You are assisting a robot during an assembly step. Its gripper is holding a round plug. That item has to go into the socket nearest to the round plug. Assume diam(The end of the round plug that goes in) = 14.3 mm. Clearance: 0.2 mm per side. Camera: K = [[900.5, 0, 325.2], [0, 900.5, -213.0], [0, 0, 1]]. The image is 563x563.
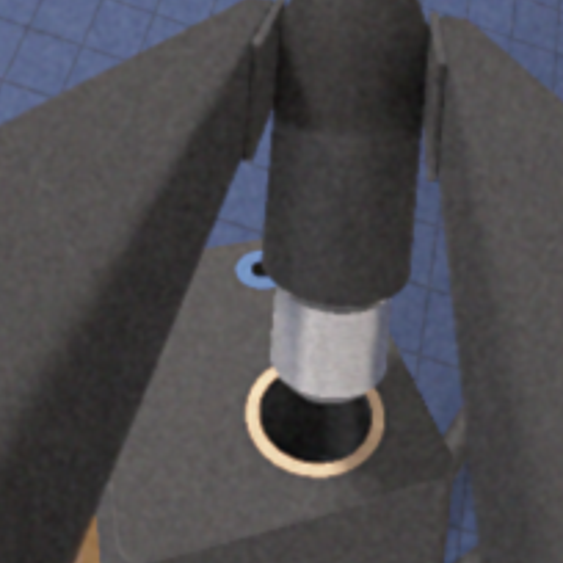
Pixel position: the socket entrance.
(315, 411)
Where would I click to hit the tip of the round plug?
(327, 375)
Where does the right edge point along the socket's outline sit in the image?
(372, 417)
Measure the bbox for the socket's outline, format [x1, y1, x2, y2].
[258, 365, 372, 464]
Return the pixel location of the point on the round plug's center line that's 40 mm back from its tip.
(352, 52)
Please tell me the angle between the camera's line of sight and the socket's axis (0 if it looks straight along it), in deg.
45°
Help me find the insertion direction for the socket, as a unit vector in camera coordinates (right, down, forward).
[-0.06, 0.98, 0.18]
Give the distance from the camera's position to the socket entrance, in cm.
14.0 cm
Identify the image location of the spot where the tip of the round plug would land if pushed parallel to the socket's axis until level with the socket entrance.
(323, 429)
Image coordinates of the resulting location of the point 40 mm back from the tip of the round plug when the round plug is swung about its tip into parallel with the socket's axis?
(349, 75)
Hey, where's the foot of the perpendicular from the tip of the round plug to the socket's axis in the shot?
(319, 359)
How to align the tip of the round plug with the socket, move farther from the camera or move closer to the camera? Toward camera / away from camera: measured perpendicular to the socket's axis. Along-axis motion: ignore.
farther
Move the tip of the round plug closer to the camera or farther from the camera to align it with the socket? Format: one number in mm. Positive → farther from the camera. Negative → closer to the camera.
2
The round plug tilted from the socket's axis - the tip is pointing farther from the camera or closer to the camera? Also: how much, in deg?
closer, 10°
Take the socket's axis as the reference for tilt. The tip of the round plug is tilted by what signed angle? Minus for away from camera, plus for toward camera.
+10°
